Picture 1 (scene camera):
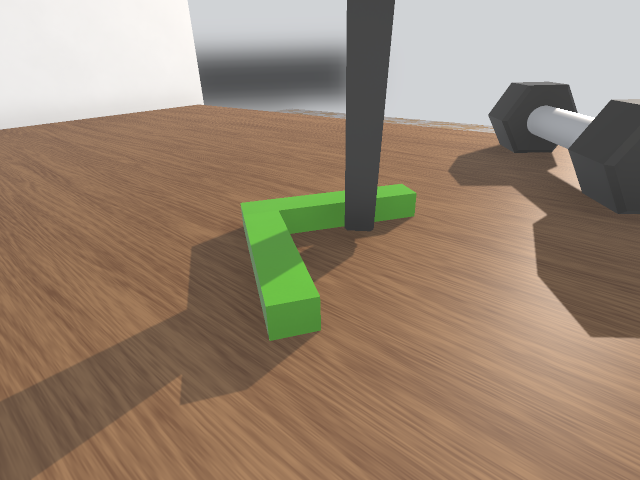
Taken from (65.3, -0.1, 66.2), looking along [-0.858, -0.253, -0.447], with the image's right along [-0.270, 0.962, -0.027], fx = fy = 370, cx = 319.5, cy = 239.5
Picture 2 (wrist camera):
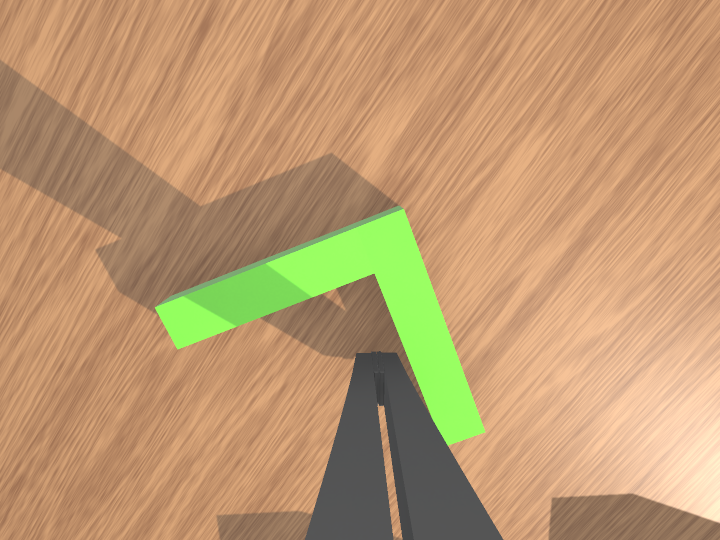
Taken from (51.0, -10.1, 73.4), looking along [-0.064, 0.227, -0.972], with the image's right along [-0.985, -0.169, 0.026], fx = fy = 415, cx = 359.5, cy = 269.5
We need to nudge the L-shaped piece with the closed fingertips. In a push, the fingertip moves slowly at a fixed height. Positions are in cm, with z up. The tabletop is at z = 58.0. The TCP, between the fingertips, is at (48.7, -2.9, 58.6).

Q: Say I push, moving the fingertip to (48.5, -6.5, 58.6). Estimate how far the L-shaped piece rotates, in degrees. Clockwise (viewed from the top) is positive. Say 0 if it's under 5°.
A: -22

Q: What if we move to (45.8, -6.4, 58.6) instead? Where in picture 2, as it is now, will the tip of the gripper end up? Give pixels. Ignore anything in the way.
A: (470, 293)
